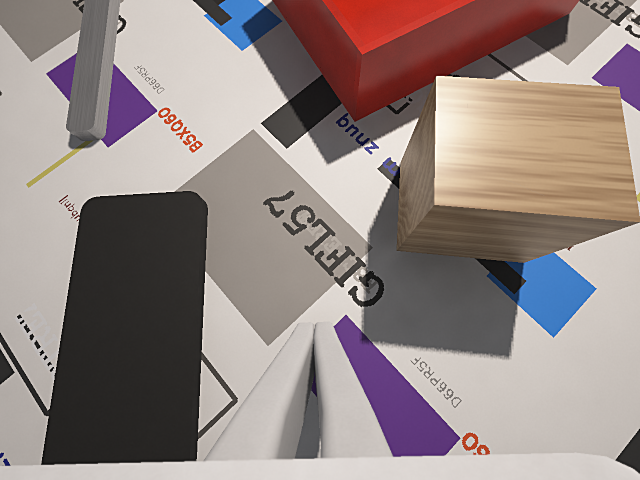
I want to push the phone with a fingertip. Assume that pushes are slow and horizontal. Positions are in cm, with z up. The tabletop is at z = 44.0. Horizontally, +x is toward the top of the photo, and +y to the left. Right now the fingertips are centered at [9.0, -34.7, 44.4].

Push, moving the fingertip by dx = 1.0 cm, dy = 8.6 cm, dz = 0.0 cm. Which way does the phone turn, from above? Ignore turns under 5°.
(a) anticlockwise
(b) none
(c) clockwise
b

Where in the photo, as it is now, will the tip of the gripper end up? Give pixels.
[144, 321]
